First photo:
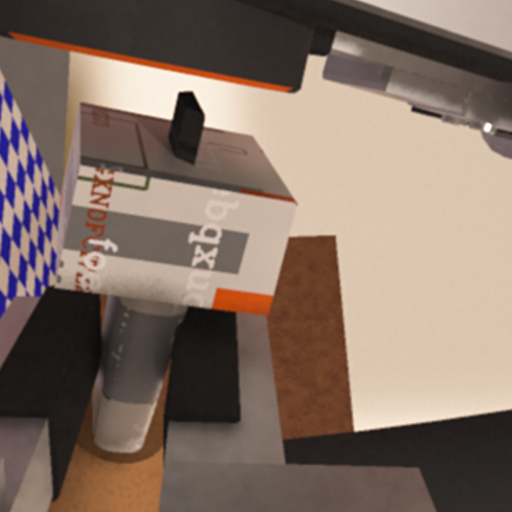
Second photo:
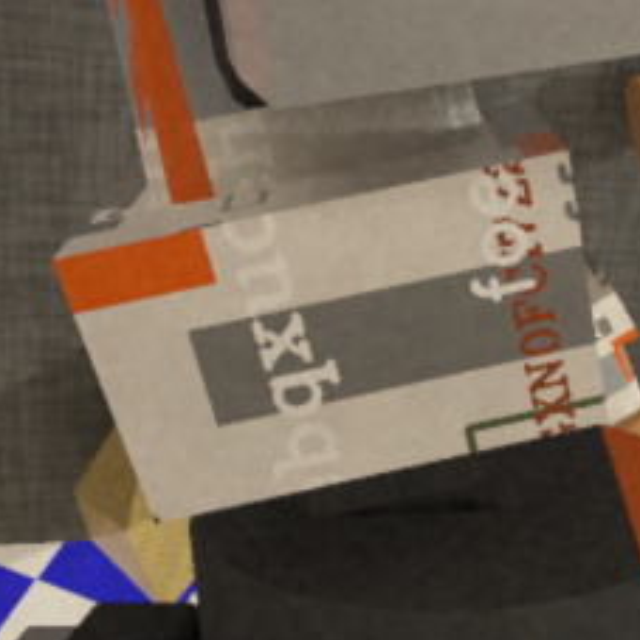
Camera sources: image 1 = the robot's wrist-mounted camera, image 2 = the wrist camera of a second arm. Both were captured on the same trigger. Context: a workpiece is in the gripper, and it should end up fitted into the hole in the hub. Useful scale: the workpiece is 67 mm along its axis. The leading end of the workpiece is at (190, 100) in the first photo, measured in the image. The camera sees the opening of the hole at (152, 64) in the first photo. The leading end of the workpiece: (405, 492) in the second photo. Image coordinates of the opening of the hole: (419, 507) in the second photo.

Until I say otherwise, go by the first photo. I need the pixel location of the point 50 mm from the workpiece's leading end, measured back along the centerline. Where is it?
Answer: (116, 419)

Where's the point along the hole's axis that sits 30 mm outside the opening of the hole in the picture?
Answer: (113, 300)

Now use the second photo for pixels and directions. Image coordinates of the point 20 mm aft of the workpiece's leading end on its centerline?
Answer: (325, 183)

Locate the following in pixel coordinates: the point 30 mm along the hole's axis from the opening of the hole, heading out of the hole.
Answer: (396, 47)

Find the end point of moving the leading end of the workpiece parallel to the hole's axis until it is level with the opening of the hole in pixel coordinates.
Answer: (407, 540)

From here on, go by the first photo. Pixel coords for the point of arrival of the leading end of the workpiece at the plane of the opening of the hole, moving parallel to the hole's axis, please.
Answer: (195, 72)

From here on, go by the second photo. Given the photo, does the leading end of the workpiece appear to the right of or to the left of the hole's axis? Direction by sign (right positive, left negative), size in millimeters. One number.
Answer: -0.9

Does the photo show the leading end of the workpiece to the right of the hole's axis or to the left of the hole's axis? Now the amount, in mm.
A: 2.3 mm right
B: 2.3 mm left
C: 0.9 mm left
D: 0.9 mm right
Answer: C

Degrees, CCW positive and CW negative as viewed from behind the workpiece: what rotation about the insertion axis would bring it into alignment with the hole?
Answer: -2°

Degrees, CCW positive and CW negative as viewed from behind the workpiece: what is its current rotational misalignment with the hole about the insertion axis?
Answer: 2°

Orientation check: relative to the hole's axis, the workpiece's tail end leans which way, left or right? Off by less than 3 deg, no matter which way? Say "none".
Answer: left

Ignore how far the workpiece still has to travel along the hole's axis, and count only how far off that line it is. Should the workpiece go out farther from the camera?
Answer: Yes

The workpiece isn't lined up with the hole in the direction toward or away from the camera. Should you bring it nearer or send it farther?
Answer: Farther

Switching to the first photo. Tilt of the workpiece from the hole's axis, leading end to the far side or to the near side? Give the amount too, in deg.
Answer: near side, 10 deg

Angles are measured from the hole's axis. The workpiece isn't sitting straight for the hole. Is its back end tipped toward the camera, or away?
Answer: Away
